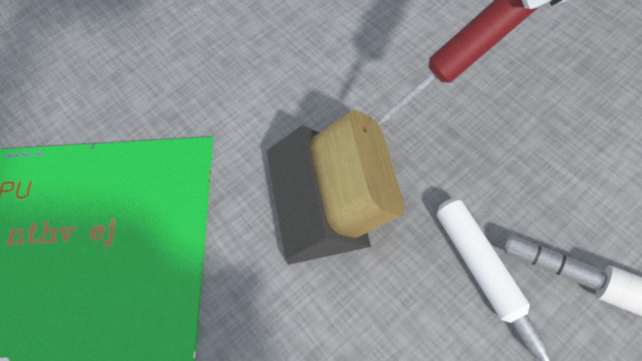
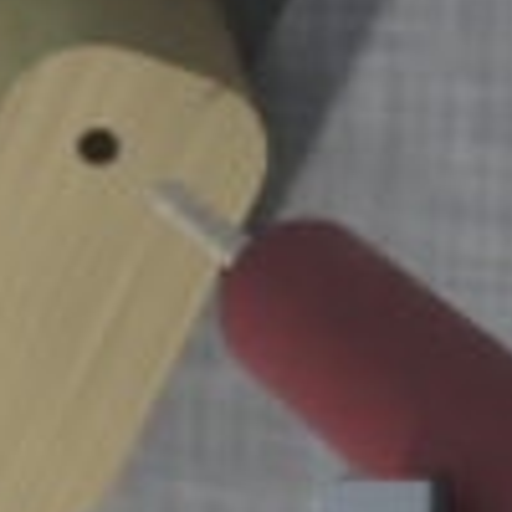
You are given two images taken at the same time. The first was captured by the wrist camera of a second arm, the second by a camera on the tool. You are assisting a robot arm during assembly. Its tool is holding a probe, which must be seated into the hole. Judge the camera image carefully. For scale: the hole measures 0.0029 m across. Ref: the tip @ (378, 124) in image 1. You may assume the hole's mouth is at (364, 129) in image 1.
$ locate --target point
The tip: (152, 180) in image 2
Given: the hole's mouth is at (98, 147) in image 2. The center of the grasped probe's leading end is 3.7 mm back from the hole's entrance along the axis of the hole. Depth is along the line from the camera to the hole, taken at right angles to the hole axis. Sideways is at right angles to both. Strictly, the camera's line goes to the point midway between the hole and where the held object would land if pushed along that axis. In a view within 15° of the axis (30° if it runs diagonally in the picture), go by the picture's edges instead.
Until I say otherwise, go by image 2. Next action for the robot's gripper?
Tilt the probe's rear end 14 degrees left and 8 degrees farther from the camera, pivoting on its tip. Shift the probe 3 mm left and 1 mm closer to the camera. Then slide it straight in.
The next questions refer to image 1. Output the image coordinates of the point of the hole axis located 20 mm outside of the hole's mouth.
(414, 96)
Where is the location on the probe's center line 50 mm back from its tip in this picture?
(506, 12)
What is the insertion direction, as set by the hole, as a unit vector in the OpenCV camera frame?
[-0.71, 0.44, 0.56]
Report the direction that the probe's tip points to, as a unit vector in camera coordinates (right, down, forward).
[-0.71, 0.62, 0.33]
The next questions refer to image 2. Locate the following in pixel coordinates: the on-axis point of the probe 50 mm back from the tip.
(478, 449)
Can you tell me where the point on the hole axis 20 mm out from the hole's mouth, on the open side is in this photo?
(136, 301)
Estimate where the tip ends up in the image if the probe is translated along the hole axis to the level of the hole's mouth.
(145, 153)
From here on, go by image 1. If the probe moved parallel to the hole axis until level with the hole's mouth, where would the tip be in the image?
(369, 129)
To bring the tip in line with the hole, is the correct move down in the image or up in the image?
Up
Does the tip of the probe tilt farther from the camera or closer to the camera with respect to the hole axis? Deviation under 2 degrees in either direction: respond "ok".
Closer
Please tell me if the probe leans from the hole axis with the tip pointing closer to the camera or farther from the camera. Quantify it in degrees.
Closer, 14 degrees
